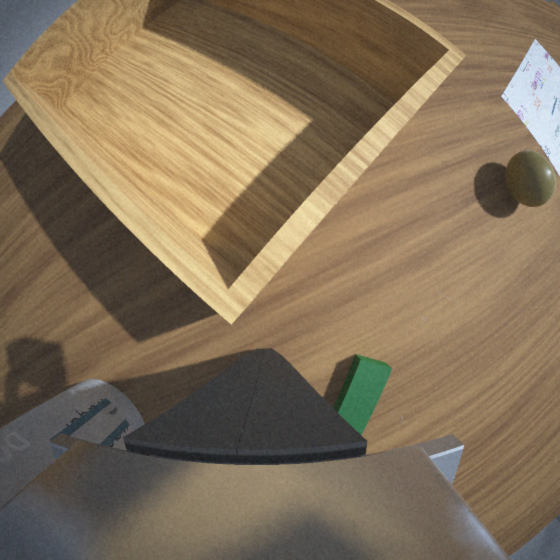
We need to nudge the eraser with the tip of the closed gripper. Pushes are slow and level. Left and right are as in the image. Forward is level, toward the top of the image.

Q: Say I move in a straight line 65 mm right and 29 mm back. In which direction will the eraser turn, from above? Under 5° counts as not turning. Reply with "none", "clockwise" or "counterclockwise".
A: clockwise

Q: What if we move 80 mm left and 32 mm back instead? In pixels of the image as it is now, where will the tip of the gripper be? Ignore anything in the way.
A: [137, 399]
